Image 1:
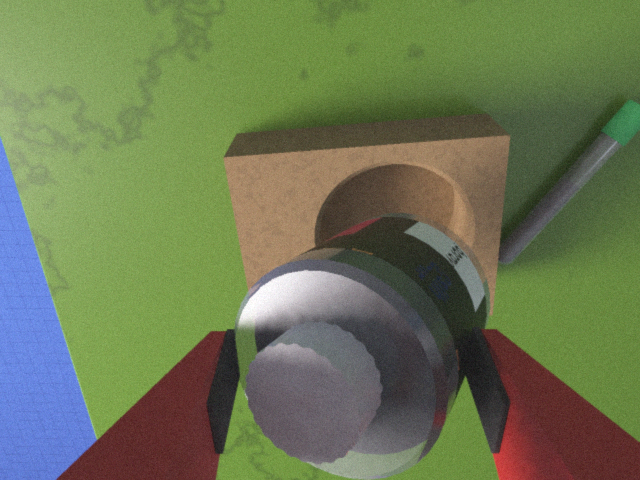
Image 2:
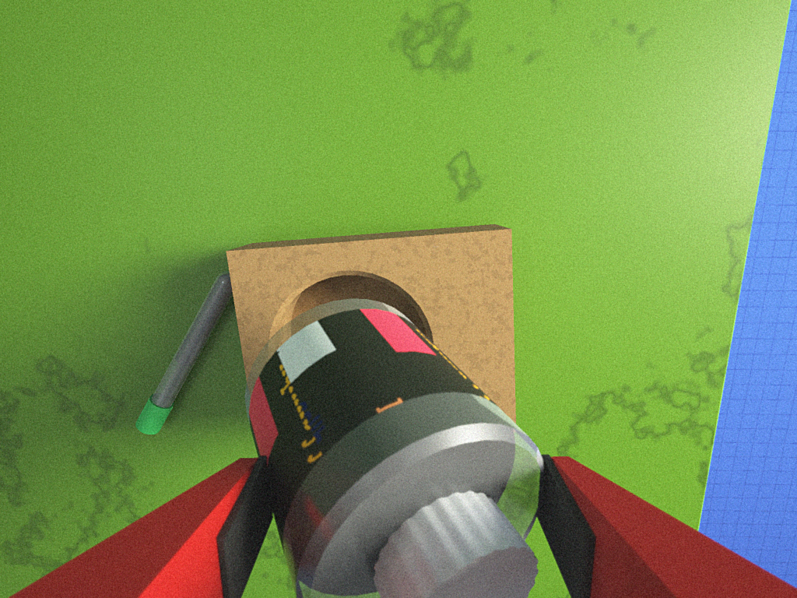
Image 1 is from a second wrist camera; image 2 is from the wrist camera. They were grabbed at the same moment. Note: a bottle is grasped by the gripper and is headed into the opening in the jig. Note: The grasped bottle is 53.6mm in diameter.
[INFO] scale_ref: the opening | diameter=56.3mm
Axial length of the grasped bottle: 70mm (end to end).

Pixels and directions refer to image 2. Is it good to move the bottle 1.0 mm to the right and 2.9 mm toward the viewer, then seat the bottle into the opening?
No. That move goes the wrong way. Swing the bottle's rear end 28.6° to the left and 4.6° toward the viewer, pivoting on its leading end. Shift the bottle 1.0 mm to the right and 2.9 mm away from the viewer. Then guide it straight in.
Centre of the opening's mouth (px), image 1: (394, 236)
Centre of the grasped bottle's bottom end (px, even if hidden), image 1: (404, 293)
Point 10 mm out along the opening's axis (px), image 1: (397, 249)
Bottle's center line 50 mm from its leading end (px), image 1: (340, 361)
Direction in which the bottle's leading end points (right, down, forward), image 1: [0.45, -0.23, 0.86]
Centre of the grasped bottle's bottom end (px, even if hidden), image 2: (339, 379)
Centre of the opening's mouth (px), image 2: (351, 352)
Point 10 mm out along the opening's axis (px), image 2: (348, 362)
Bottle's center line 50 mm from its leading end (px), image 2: (419, 514)
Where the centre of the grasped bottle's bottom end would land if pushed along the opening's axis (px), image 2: (350, 344)
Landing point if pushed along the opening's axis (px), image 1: (393, 243)
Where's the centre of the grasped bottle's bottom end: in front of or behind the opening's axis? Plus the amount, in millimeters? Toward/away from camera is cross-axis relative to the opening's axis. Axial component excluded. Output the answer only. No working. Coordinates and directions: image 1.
Behind, 3.0 mm
